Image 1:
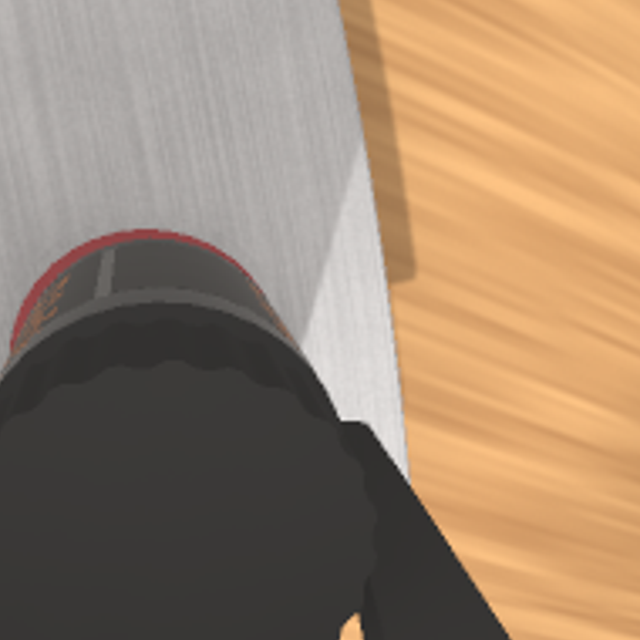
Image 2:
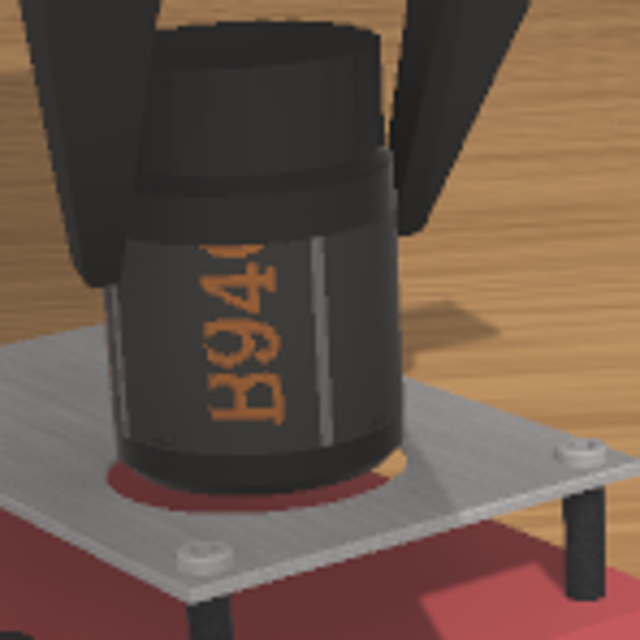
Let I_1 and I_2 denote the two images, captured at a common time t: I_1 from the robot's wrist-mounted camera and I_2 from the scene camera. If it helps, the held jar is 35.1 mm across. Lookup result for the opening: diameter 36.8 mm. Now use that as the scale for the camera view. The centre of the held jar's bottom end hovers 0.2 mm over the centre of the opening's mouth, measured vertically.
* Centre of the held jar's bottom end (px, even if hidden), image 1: (151,366)
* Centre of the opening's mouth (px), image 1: (145,367)
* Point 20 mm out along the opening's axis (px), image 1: (147,423)
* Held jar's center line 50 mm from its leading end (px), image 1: (165,565)
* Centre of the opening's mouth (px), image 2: (256,457)
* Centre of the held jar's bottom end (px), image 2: (261,454)
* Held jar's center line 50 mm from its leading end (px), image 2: (235,43)
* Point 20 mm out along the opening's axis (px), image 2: (245,298)
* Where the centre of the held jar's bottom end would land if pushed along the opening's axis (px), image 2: (261,456)
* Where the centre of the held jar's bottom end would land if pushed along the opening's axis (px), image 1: (151,366)
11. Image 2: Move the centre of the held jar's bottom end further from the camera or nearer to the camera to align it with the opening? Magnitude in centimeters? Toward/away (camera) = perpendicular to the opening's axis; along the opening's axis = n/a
0.0 cm
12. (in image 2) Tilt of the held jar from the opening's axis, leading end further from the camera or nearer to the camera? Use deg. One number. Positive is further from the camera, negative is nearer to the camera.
0
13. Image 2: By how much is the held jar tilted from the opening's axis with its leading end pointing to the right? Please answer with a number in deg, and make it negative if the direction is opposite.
0
